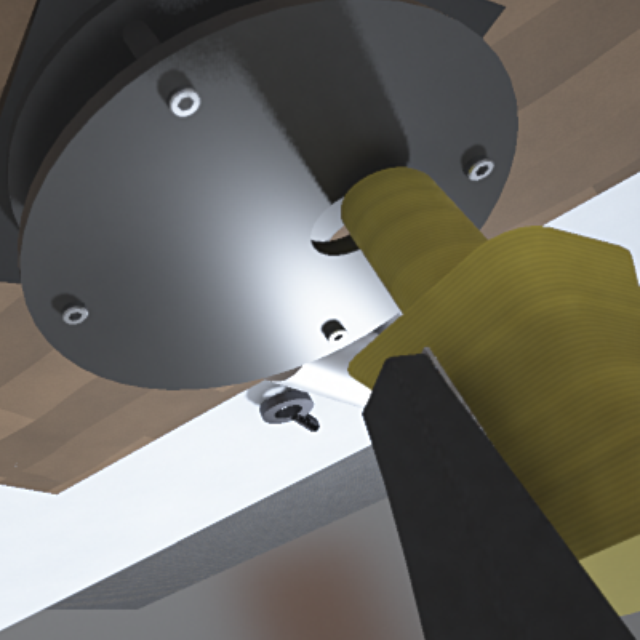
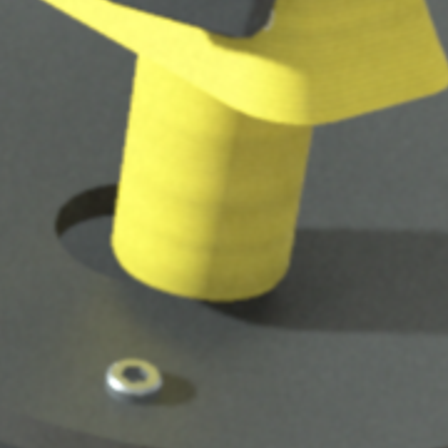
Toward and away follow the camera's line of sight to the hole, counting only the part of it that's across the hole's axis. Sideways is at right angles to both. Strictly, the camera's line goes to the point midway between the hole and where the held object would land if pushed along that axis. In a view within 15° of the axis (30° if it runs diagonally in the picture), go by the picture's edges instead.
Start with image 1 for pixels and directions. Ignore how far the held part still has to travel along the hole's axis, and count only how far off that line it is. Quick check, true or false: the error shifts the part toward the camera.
True
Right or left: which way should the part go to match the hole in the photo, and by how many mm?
Left, 7.1 mm
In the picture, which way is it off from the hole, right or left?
right
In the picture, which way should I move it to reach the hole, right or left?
left
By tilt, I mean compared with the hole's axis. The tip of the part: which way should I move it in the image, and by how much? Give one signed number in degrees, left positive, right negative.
7°
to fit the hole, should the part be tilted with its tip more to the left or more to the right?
left
